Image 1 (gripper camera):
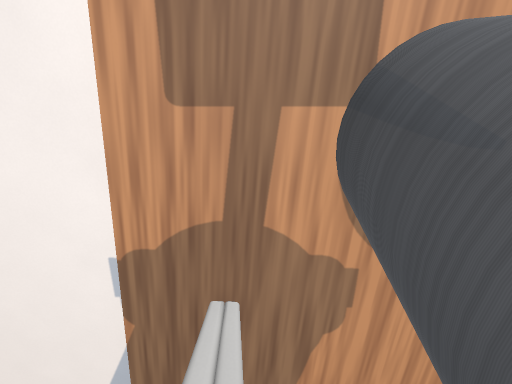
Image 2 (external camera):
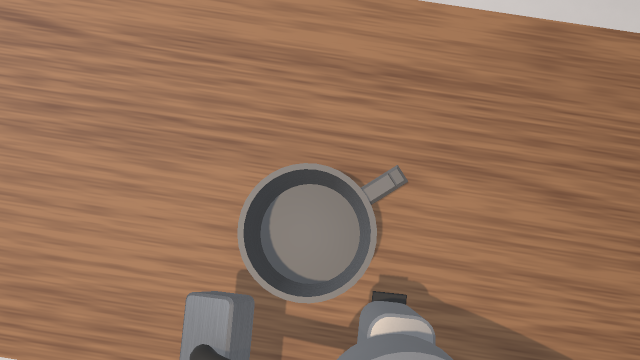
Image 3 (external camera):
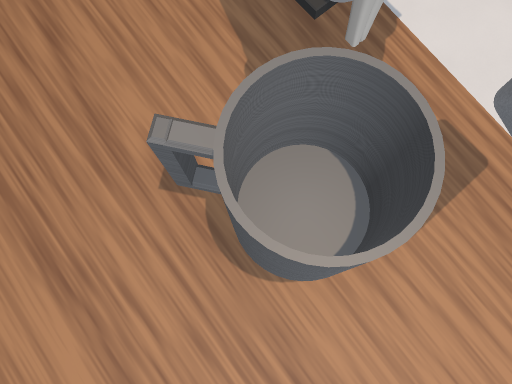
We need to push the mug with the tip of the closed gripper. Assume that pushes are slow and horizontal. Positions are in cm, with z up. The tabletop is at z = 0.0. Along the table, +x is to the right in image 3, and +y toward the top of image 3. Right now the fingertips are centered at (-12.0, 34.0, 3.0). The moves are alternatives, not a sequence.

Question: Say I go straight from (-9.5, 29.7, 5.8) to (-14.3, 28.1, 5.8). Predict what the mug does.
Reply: It slides, and turns counterclockwise by about 15° (seen from above).

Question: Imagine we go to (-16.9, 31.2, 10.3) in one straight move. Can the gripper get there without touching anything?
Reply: Yes

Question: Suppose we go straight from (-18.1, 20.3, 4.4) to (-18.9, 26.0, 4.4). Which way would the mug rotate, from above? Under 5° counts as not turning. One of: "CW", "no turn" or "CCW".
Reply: CW

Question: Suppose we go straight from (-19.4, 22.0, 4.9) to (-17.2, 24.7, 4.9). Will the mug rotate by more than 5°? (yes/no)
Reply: yes

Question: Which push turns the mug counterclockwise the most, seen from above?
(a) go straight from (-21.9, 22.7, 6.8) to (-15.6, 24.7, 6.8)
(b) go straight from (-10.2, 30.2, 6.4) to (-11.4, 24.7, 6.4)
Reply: (a)
